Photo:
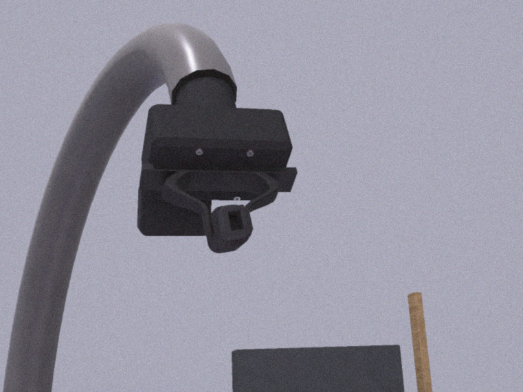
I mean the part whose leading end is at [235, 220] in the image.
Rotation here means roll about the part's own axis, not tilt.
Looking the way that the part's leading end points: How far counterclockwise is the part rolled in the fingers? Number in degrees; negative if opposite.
-8

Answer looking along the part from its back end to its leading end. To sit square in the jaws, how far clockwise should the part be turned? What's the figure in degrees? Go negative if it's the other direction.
-8

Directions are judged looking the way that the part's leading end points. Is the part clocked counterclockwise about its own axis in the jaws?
No
